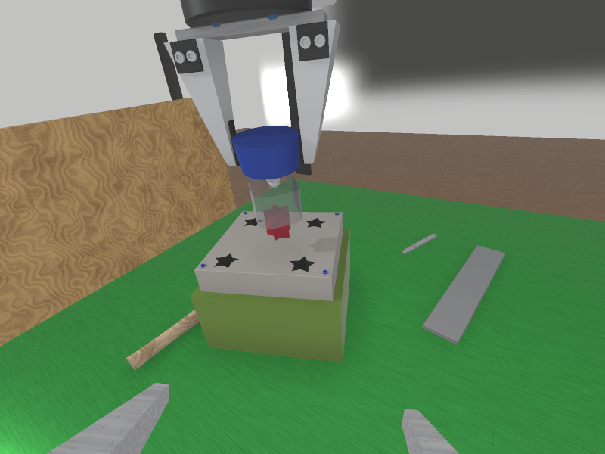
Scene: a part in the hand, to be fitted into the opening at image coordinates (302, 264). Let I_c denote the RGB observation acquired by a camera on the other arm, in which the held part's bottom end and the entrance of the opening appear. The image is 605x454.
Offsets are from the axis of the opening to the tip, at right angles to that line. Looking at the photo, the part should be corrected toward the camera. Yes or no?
Yes
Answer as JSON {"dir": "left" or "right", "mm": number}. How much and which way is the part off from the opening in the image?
{"dir": "left", "mm": 15.0}
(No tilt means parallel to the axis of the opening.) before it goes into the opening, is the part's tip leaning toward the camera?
no
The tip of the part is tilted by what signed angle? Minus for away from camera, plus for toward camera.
-5°
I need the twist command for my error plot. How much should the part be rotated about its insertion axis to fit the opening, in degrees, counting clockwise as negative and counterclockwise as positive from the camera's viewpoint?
-27°
